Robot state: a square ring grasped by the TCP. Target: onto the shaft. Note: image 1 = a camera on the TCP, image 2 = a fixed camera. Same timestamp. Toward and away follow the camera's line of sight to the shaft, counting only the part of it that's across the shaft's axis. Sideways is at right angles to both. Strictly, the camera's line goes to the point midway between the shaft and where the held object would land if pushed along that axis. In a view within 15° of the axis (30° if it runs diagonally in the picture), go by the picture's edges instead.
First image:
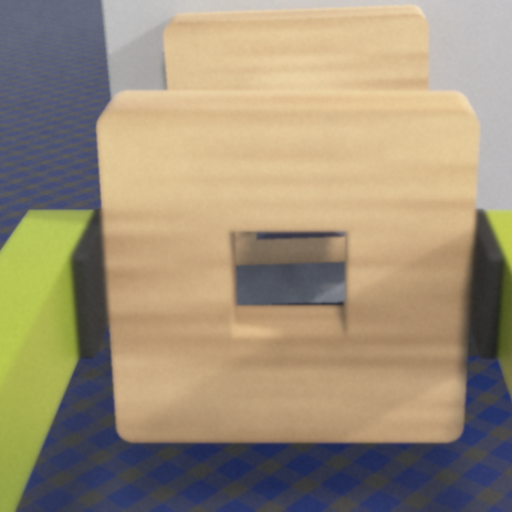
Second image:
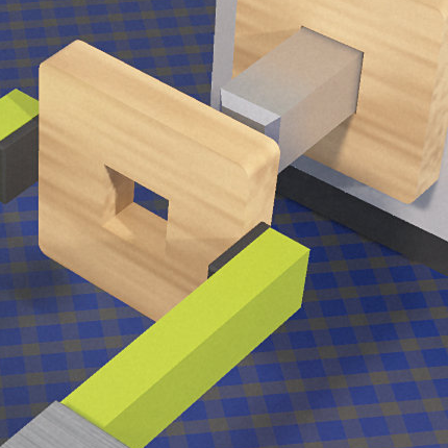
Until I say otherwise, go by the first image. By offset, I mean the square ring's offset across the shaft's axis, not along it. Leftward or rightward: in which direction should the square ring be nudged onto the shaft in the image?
Rightward
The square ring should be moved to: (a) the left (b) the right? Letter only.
b
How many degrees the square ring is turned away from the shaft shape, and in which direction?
2° clockwise
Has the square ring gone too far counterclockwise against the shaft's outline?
No
